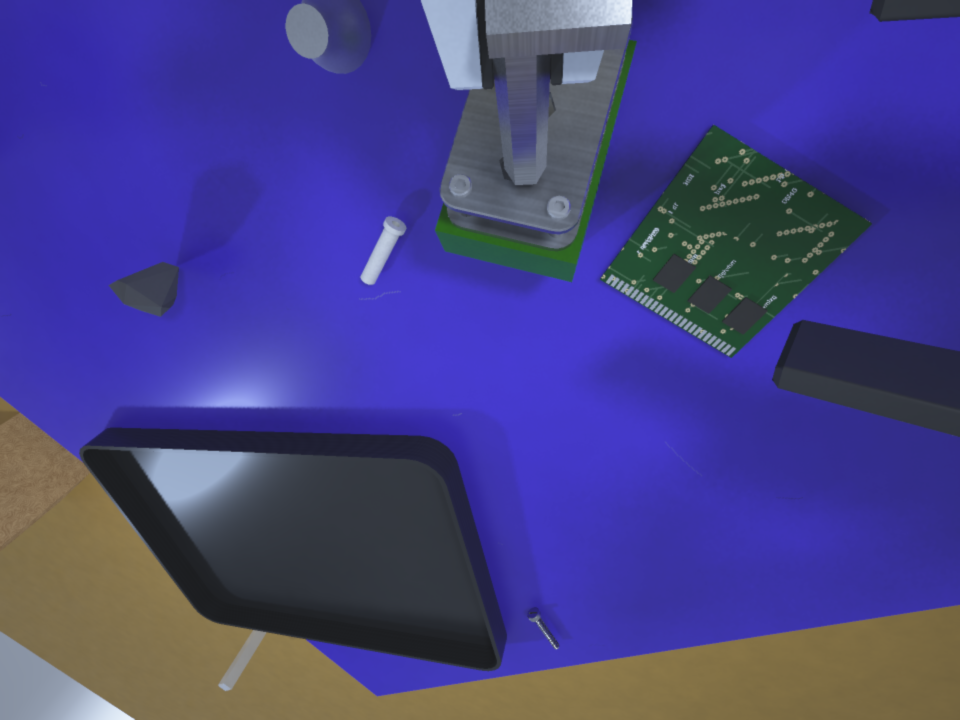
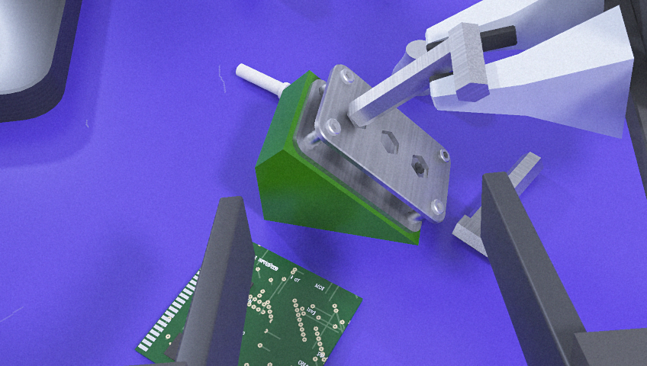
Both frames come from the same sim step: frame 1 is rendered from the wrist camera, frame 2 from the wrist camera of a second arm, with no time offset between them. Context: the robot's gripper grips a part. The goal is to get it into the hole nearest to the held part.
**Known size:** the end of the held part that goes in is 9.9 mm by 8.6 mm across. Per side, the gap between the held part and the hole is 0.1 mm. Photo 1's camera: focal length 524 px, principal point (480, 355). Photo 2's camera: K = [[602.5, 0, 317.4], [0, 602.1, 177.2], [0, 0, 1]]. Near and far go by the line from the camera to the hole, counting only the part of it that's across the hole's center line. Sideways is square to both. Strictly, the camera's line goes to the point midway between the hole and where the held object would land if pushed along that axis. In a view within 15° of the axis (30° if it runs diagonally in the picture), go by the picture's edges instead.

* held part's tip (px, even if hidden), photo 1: (525, 168)
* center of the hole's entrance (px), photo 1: (519, 164)
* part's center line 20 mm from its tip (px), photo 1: (523, 119)
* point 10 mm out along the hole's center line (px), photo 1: (517, 142)
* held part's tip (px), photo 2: (357, 114)
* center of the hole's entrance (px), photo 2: (357, 116)
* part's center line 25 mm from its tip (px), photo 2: (412, 80)
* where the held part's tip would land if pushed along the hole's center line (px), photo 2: (352, 118)
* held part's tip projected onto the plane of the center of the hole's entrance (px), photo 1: (525, 174)

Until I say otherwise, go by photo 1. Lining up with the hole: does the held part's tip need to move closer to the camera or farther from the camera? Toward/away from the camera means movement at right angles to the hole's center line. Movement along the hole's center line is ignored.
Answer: farther

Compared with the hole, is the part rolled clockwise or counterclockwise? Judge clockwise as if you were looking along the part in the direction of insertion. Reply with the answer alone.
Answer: counterclockwise

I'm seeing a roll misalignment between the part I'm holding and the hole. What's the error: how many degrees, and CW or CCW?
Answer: 16° CCW

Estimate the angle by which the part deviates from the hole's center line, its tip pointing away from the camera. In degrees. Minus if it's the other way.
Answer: 0
